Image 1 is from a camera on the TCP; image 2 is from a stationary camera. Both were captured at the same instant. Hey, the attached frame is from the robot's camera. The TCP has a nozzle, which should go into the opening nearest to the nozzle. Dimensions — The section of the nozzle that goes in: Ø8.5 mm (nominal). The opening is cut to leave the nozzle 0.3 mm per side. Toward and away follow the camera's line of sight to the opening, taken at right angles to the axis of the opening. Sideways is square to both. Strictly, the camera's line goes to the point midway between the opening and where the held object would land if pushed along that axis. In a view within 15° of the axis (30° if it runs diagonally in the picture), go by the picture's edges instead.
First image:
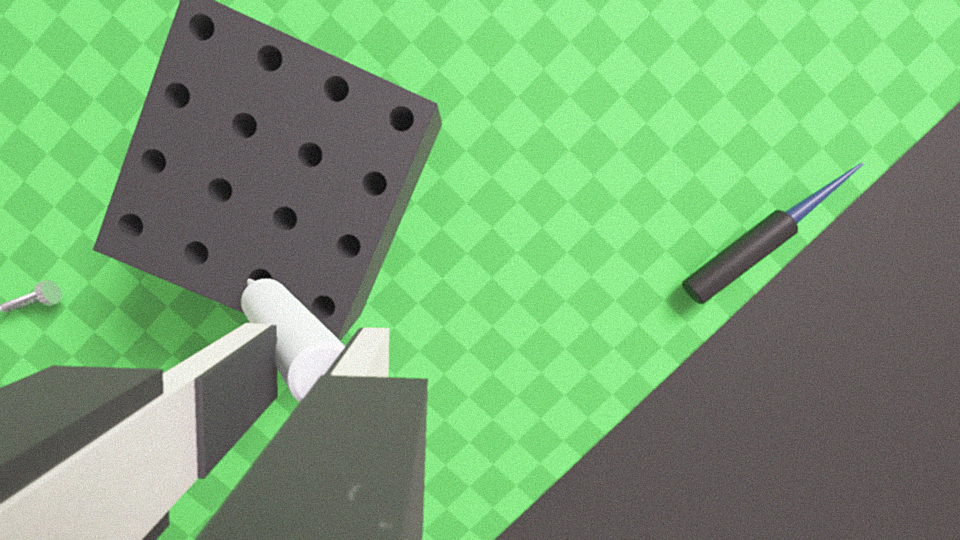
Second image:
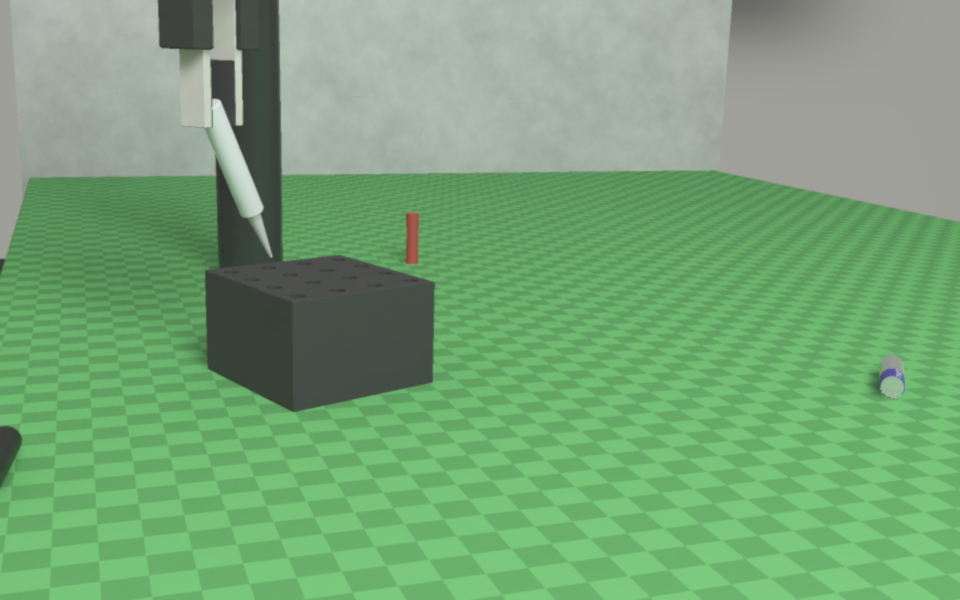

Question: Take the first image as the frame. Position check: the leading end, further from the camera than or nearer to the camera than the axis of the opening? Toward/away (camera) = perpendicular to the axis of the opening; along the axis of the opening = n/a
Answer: further
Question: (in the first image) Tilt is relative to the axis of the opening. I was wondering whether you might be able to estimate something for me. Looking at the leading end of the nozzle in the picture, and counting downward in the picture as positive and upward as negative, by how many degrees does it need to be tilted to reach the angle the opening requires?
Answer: +13°
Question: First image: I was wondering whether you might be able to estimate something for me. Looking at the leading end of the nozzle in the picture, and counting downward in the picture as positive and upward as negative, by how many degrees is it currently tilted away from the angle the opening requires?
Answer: -13°
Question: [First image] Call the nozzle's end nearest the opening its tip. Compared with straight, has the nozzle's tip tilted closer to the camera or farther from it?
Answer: Farther from the camera.
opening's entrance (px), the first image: (260,280)
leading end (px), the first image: (249,281)
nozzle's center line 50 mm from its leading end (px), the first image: (274,312)
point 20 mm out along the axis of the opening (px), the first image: (239,289)
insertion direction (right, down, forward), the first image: [-0.02, -0.15, 0.99]
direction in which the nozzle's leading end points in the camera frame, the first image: [-0.49, -0.17, 0.85]
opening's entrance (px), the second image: (268,267)
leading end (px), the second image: (270,256)
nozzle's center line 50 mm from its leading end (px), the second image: (242,188)
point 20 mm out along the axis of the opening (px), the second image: (268,235)
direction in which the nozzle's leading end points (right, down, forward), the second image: [0.22, 0.78, 0.59]
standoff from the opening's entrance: 6.7 mm
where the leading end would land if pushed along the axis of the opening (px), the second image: (271,267)
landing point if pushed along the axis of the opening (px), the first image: (256,278)
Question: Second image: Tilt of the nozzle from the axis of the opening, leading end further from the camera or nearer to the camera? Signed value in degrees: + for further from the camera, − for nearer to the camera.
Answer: 22
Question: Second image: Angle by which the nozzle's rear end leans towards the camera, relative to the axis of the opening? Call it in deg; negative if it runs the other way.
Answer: 22
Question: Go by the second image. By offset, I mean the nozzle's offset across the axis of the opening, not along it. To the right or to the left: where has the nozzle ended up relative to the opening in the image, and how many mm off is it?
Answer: To the right, 1.5 mm
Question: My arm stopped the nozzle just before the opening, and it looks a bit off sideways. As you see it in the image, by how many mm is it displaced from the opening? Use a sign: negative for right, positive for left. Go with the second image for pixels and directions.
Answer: -1.5 mm
